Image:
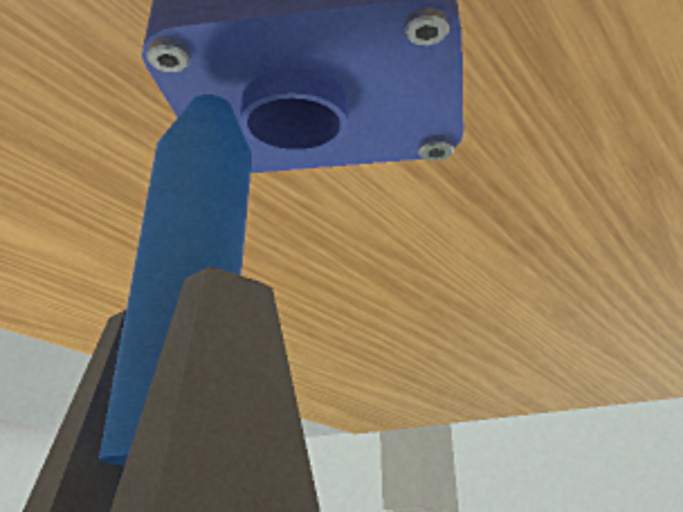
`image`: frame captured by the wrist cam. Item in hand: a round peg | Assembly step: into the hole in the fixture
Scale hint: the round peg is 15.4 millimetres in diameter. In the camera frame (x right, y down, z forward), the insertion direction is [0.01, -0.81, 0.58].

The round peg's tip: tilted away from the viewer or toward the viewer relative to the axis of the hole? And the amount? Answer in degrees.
Toward, 2 degrees
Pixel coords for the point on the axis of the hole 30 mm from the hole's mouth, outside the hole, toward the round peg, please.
[288, 291]
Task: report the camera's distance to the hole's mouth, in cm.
12.2 cm
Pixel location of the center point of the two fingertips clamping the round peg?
[187, 297]
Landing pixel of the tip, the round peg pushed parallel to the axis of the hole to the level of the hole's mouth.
[211, 104]
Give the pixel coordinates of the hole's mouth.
[294, 125]
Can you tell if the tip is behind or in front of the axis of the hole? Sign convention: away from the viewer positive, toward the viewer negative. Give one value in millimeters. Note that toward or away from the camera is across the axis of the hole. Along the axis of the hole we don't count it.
-4.6
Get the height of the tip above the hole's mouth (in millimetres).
0.3 mm
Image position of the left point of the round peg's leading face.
[190, 103]
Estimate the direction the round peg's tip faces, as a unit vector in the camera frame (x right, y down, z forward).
[0.02, -0.83, 0.56]
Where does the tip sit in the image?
[211, 105]
